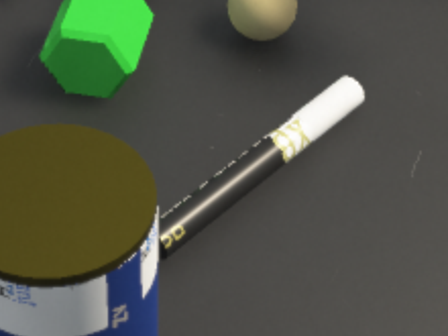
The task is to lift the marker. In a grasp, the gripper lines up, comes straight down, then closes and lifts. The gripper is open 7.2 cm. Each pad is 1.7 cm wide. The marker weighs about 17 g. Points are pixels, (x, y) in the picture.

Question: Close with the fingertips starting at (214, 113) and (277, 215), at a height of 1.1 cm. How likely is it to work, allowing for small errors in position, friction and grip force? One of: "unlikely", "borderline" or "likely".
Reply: borderline
